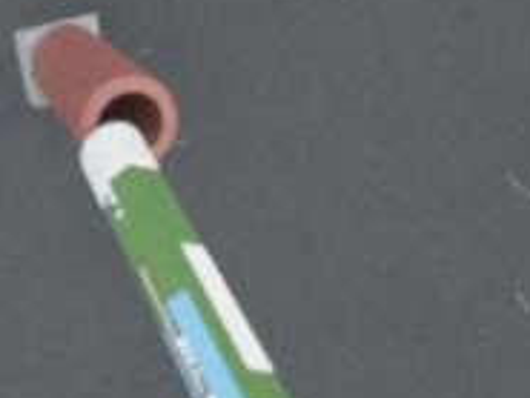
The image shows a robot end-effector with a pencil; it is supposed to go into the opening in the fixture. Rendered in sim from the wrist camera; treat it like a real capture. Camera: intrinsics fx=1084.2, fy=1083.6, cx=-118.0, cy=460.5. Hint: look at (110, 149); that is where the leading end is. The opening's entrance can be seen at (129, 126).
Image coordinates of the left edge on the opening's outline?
(95, 126)
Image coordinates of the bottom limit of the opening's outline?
(125, 160)
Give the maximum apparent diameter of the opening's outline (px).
72 px
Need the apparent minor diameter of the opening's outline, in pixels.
64 px
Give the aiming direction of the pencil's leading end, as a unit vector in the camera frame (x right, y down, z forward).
[-0.11, -0.70, 0.70]
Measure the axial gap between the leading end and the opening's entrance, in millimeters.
3.5 mm
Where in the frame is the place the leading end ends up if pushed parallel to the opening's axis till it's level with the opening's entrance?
(106, 144)
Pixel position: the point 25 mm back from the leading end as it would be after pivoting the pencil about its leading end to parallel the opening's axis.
(141, 187)
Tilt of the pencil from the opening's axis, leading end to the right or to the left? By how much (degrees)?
left, 6 degrees
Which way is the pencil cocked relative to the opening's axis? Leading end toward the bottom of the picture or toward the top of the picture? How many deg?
up, 16 degrees
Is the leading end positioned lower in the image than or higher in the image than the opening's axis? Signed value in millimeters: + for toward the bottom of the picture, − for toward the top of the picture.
+3.1
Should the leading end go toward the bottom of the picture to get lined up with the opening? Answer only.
no
